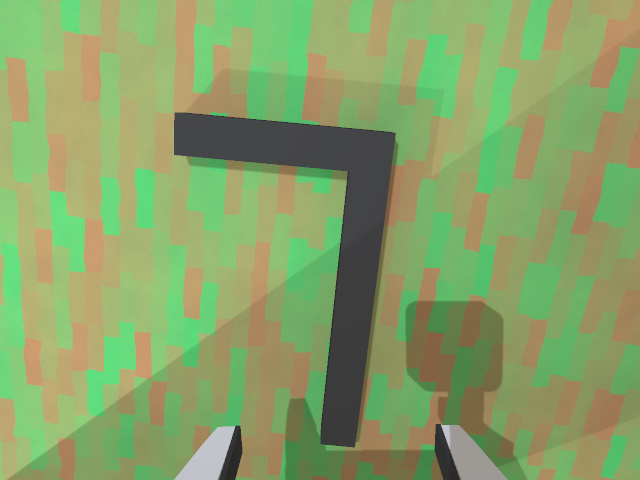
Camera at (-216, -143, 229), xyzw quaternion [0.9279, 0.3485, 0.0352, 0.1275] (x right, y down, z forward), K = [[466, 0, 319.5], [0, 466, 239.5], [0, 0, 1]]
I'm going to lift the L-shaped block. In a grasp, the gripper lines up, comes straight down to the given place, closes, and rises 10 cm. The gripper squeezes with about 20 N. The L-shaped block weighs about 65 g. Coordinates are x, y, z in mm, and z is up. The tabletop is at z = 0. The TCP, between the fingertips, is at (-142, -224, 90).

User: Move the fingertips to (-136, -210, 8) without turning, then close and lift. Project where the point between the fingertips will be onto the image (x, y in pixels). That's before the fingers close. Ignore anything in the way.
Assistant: (362, 321)

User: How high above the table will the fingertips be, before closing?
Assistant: 8 mm

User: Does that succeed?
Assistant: Yes.

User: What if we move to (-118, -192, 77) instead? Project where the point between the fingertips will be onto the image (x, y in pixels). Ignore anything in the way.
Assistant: (444, 397)

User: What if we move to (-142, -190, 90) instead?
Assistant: (405, 373)

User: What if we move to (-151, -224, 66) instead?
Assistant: (320, 383)
